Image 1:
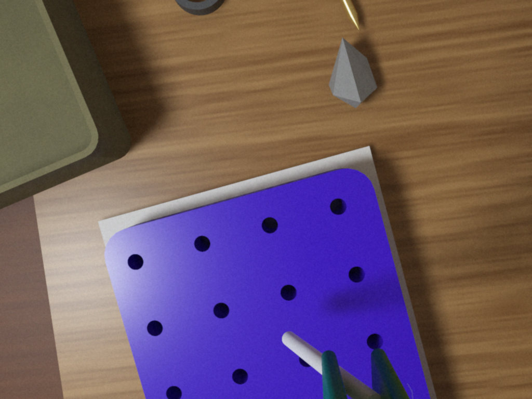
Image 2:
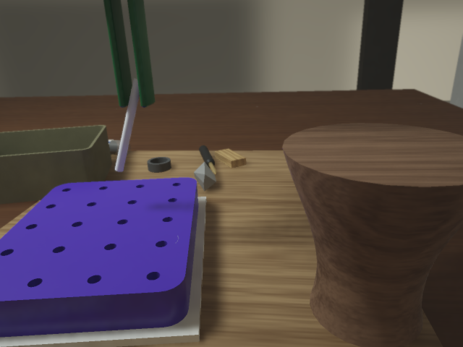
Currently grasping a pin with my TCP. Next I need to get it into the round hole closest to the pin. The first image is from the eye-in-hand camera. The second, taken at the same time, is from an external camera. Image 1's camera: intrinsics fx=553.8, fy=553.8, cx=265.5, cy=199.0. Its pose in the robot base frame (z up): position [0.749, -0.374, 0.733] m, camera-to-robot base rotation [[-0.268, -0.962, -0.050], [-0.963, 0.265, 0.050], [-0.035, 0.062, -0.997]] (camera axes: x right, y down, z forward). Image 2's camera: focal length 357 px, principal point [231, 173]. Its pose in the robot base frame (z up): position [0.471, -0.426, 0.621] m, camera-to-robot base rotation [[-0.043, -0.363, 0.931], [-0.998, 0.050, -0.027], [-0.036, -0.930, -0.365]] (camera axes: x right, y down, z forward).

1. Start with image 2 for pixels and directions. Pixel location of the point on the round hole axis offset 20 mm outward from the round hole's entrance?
[128, 175]

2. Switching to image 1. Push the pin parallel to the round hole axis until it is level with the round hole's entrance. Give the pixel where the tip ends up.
[288, 316]

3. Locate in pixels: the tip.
[288, 338]

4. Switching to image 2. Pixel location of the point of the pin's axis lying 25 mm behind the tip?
[126, 134]

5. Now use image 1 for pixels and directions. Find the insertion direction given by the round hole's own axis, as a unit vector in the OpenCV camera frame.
[0.04, -0.06, 1.00]

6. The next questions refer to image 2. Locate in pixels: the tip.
[119, 169]

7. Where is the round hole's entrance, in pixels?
[132, 202]

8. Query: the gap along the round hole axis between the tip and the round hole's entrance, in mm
28.0

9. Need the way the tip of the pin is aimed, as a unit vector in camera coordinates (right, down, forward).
[-0.31, 0.87, 0.39]

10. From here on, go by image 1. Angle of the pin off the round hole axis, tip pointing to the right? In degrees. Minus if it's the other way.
-20

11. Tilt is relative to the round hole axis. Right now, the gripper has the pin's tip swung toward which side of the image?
Left

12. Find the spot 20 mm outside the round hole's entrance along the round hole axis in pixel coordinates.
[288, 305]

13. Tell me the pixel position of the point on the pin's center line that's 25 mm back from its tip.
[317, 360]

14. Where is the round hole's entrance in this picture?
[288, 292]

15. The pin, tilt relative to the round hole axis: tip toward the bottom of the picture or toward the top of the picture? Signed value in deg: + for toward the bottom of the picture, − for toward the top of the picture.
+2

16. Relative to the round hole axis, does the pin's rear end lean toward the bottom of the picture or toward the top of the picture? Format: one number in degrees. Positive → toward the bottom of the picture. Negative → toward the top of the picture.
-2

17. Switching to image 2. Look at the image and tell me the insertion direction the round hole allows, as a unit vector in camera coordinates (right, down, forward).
[0.04, 0.93, 0.37]

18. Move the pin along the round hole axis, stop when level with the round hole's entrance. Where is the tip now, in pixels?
[125, 208]

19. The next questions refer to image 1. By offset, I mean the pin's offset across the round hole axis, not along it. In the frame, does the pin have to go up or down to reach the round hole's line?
It has to go up in the frame.

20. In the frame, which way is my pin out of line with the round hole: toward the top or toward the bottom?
bottom
